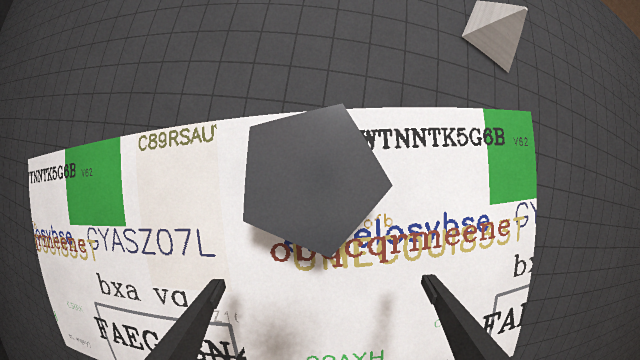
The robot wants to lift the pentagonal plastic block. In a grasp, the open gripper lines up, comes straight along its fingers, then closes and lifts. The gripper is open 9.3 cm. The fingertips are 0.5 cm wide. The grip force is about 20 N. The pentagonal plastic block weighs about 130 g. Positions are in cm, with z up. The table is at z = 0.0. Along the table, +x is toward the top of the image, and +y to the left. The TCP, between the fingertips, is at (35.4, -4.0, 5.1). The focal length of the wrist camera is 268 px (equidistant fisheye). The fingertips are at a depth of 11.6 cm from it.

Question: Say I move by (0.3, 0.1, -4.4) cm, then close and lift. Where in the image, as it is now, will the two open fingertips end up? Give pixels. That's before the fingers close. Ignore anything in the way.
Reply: (246, 251) and (395, 248)

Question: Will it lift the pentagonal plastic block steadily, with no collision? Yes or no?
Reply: No
